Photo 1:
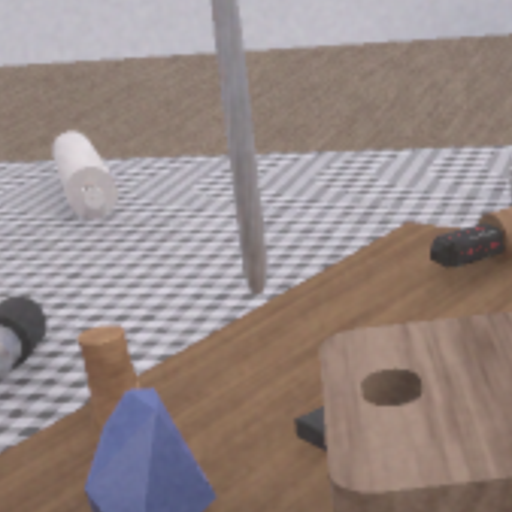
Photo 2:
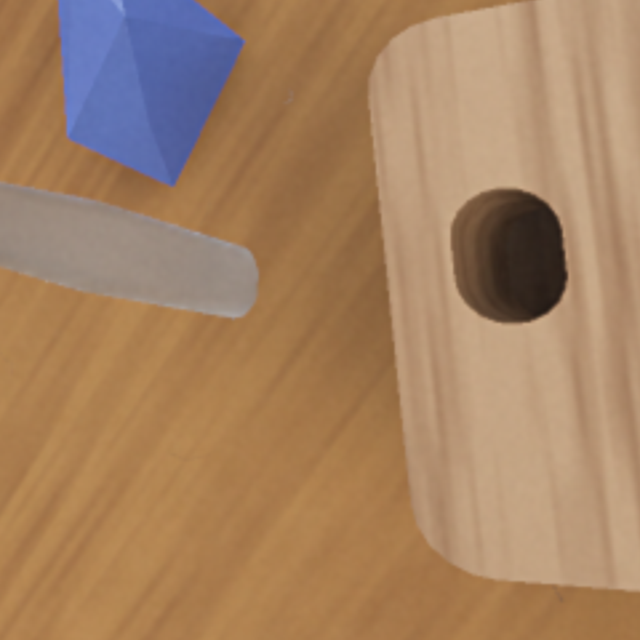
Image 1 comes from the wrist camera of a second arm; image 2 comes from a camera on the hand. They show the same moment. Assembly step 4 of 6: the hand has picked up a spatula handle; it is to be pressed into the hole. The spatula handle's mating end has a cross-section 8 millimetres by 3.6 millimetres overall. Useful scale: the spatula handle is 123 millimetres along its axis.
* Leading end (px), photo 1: (258, 290)
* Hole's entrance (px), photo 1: (391, 387)
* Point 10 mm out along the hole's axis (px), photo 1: (387, 338)
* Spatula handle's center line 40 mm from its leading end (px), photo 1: (229, 47)
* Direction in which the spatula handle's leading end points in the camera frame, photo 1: [0.07, 0.88, 0.46]
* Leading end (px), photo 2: (247, 284)
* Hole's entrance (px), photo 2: (507, 255)
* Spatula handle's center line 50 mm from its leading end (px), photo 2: (41, 234)
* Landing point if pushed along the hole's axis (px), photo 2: (313, 287)
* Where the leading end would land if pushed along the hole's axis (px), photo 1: (276, 405)

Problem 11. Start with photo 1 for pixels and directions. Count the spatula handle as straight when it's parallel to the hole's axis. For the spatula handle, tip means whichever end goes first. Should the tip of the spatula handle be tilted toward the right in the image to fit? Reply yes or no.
yes

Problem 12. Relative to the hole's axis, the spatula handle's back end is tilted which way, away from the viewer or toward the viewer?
Away

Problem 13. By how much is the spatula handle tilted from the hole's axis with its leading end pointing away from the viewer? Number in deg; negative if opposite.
-4

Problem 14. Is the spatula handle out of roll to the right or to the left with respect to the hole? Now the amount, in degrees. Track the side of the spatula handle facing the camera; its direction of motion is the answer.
Left, 8°

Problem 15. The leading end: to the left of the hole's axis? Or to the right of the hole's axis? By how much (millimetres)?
Left, 22 mm

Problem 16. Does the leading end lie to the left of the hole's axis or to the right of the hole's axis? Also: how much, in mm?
Left, 22 mm

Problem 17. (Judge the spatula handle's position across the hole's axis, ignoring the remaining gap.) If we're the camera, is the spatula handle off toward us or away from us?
toward us

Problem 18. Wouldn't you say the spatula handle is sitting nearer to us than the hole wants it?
Yes
